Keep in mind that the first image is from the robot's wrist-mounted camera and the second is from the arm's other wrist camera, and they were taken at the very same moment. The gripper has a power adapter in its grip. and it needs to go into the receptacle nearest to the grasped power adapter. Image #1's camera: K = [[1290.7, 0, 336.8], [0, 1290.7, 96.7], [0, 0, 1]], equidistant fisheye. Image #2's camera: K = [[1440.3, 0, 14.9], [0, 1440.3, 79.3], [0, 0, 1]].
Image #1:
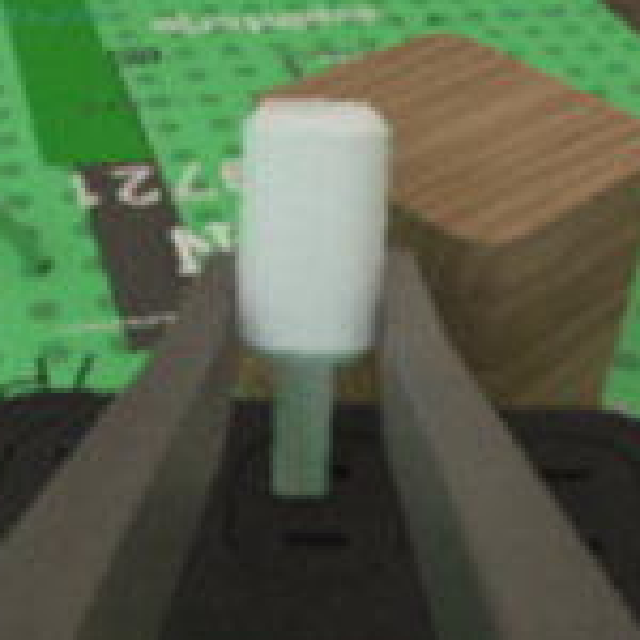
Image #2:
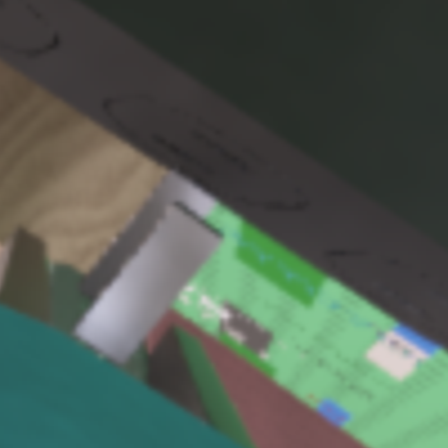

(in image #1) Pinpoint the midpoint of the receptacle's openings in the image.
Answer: [318, 502]
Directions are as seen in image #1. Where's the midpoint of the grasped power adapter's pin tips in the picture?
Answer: [299, 477]
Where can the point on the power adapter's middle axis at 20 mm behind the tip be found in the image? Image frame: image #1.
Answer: [306, 322]
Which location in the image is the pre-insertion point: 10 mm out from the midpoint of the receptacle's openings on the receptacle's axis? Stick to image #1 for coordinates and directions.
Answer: [318, 444]
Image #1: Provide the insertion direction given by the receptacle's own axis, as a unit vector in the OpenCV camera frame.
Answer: [0.00, 0.89, 0.45]
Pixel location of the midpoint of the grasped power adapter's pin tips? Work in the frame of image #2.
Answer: [198, 199]
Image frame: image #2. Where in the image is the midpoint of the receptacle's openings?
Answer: [201, 153]
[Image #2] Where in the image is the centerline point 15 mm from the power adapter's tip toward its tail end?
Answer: [115, 302]
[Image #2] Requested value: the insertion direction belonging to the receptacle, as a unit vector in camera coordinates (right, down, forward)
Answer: [0.52, -0.83, 0.17]
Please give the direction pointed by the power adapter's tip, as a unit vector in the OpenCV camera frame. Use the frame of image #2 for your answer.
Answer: [0.58, -0.78, -0.23]
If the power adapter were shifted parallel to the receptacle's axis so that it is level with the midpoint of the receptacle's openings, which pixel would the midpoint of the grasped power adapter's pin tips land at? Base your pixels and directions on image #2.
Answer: [219, 165]
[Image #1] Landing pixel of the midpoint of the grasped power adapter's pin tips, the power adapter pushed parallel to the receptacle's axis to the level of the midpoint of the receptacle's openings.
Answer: [299, 501]
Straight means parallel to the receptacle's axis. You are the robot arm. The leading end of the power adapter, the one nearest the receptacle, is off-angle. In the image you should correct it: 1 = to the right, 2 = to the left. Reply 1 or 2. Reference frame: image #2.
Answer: 2
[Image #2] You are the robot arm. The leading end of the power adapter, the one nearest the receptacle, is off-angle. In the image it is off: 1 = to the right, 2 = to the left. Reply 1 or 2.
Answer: 1
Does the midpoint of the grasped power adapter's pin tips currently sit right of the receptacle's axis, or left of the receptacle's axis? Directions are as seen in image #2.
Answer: right
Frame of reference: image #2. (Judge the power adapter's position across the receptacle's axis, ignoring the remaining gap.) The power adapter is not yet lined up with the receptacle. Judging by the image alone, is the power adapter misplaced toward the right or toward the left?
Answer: Toward the right
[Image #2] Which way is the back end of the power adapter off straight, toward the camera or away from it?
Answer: Away from the camera, by 23°.
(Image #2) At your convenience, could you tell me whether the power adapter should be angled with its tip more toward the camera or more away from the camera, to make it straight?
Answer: Away
